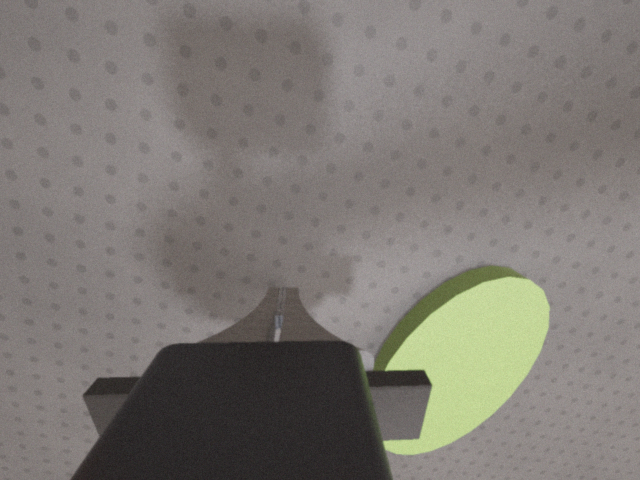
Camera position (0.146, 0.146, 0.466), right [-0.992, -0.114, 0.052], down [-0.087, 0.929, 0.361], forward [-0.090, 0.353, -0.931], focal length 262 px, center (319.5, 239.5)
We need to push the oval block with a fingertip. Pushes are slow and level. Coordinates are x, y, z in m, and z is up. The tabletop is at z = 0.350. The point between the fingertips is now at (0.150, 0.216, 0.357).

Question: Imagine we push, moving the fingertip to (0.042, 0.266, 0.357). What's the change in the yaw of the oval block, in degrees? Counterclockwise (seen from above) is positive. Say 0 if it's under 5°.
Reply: 0
